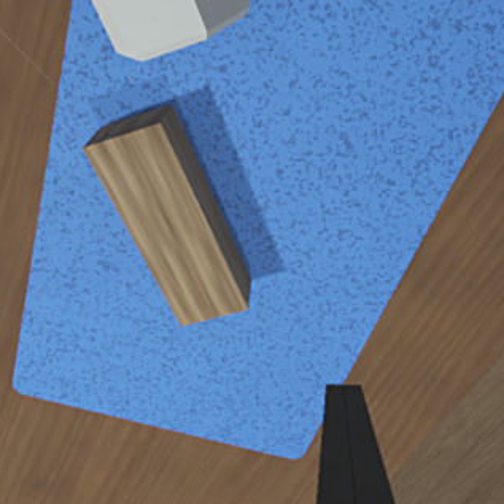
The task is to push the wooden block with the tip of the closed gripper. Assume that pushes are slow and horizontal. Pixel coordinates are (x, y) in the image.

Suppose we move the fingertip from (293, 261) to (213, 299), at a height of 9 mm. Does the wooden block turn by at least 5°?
Yes
